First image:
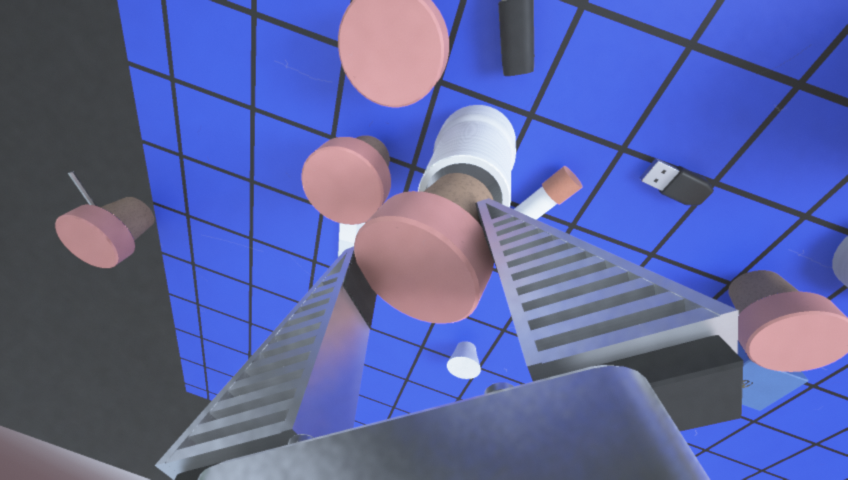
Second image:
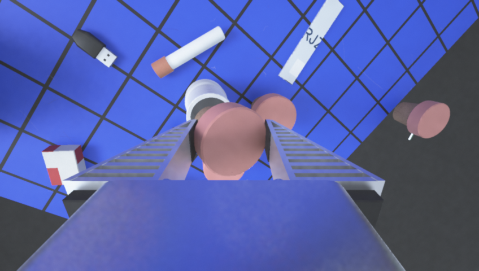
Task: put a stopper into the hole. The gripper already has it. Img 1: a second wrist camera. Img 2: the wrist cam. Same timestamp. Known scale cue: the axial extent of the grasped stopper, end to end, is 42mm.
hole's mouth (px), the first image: (462, 199)
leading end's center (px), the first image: (462, 203)
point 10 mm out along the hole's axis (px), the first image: (460, 212)
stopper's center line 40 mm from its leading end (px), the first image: (415, 271)
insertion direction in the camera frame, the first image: [0.20, -0.55, 0.81]
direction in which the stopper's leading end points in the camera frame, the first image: [0.43, -0.59, 0.68]
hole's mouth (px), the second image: (211, 117)
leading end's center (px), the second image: (210, 123)
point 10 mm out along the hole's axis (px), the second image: (212, 121)
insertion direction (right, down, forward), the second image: [-0.21, -0.37, 0.90]
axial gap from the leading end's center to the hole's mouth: 7.0 mm
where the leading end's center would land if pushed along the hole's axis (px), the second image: (209, 120)
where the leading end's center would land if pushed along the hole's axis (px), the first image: (464, 194)
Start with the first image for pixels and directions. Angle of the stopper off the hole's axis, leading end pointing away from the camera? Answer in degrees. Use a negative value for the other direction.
-8
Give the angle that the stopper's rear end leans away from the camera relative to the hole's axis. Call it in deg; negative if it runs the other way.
8
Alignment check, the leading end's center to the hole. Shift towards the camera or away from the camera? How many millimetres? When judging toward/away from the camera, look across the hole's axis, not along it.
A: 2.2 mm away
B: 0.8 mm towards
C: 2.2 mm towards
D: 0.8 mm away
A
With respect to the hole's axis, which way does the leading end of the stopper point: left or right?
right
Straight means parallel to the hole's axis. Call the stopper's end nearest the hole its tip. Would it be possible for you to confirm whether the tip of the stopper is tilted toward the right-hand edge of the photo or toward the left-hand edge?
It is tilted toward the right-hand edge.
